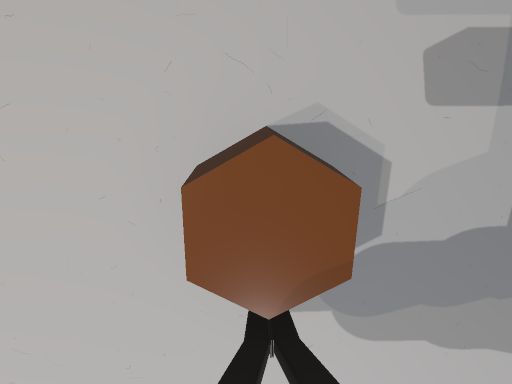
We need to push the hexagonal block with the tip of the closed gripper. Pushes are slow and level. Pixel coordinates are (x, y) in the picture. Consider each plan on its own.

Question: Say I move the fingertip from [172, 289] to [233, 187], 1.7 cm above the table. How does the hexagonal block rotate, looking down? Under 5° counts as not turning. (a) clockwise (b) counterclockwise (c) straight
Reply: a

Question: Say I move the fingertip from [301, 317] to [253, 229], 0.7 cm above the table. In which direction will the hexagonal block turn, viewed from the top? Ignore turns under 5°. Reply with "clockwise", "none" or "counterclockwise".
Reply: clockwise

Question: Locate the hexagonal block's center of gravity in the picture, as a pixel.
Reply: [267, 217]

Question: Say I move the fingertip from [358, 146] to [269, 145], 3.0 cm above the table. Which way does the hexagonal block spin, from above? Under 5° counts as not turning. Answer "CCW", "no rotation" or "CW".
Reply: CCW

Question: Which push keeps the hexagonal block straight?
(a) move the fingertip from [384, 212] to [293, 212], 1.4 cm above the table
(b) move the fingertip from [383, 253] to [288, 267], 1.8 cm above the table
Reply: (a)

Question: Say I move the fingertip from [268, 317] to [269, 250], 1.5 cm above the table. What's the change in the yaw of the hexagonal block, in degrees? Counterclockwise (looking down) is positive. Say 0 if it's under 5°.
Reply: 0

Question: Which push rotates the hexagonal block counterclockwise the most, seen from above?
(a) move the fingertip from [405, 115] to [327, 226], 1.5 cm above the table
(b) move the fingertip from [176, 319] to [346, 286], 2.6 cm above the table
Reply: (b)
